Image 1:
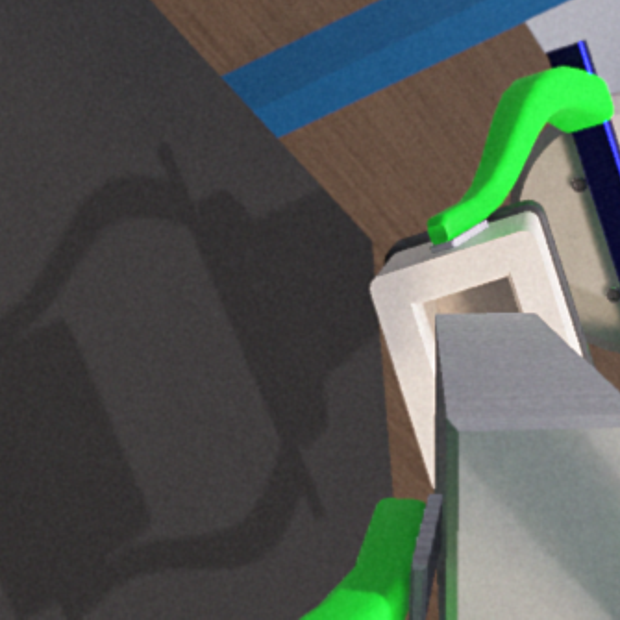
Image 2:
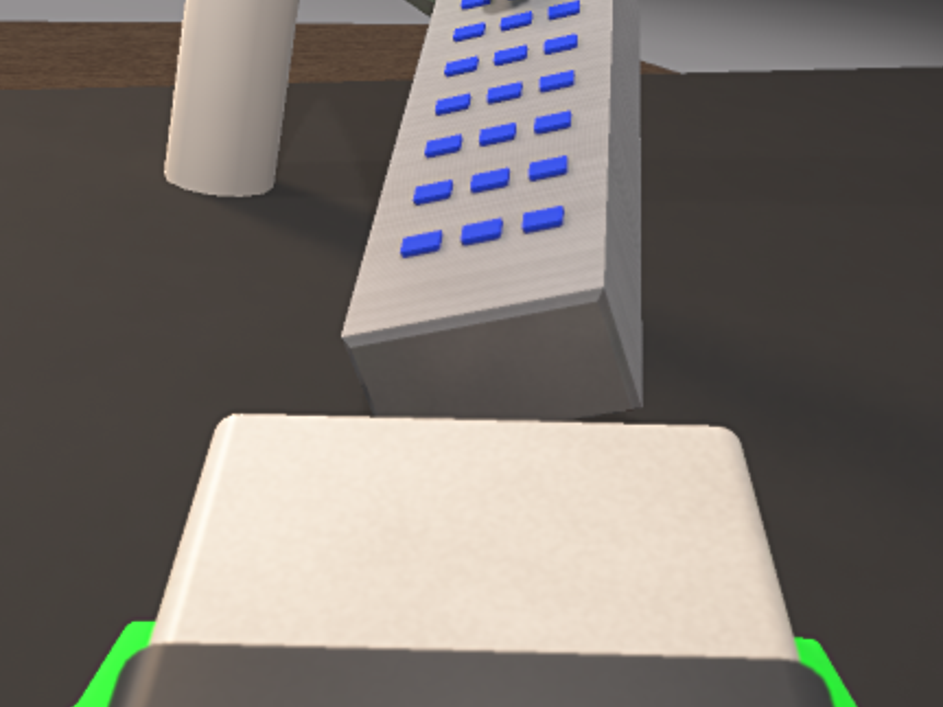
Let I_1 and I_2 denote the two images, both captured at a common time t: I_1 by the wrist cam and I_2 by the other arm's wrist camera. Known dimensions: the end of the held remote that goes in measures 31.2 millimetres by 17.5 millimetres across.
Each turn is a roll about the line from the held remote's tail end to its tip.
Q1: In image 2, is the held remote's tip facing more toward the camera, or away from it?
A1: Toward
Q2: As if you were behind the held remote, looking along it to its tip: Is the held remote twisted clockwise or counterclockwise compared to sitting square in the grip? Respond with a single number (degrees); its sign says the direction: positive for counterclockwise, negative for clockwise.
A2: 3
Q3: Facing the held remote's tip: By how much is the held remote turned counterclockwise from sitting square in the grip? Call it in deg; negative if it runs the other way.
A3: -3
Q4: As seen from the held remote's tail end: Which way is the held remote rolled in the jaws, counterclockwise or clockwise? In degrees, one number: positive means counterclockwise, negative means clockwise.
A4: 3
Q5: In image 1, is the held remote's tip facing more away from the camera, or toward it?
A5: Away
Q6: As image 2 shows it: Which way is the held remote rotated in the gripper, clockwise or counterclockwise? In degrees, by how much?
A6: Clockwise, 3 degrees
